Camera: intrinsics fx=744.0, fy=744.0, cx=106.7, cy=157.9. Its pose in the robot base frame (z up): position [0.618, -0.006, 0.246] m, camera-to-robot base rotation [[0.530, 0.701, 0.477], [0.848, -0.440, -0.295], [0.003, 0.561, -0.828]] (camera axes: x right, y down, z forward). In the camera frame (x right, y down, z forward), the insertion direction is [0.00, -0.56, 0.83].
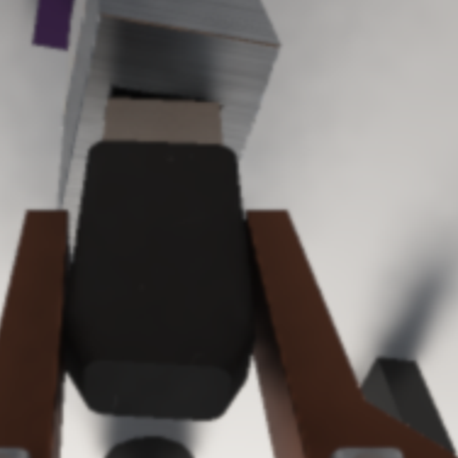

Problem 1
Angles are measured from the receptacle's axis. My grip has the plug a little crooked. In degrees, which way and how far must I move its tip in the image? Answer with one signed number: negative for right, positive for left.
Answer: 5°
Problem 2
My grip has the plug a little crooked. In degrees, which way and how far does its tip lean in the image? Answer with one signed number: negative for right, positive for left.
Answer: -5°
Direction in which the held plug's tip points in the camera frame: [0.07, -0.62, 0.78]
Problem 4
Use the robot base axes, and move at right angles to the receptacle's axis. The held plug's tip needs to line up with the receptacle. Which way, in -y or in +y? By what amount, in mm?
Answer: 0 mm
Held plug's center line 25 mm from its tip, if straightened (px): (172, 209)
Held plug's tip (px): (162, 124)
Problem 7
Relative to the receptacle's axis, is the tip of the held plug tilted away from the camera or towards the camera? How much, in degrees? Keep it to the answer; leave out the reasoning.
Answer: 4° towards
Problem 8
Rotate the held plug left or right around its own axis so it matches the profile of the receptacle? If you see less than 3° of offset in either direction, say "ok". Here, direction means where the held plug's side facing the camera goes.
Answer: Right
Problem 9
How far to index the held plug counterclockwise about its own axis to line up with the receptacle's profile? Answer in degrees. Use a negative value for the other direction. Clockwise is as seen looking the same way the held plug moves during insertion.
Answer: -11
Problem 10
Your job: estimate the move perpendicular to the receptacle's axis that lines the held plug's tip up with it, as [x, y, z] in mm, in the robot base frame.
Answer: [0.0, -0.1, 0.0]
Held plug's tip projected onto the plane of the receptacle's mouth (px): (161, 121)
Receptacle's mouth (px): (161, 122)
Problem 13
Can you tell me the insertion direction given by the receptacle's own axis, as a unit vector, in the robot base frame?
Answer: [0.00, 0.00, -1.00]
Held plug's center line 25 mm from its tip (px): (160, 217)
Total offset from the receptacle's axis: 0 mm
